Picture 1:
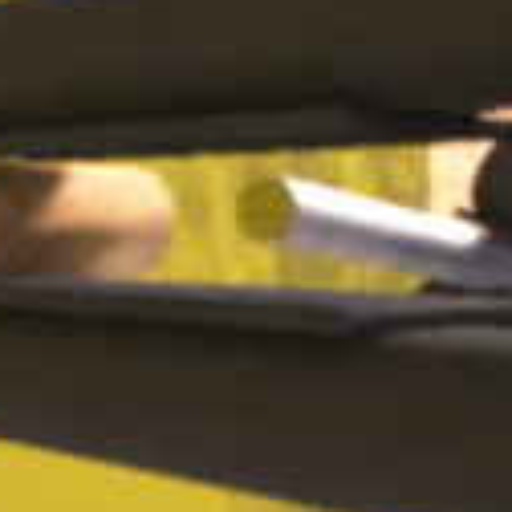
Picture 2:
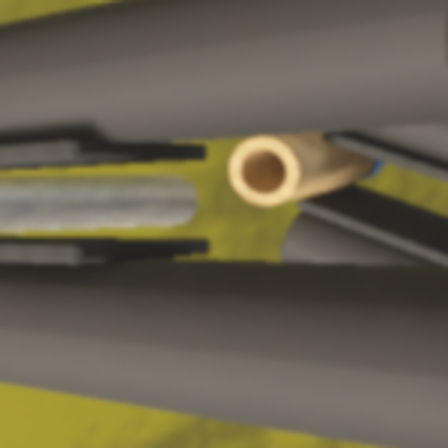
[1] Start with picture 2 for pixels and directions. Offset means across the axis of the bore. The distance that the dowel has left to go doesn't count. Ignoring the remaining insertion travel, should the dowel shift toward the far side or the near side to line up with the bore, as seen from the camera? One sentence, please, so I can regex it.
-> It should shift toward the near side.
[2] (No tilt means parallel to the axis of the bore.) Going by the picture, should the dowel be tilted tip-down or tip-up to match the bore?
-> tip-up
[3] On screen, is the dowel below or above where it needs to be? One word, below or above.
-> below
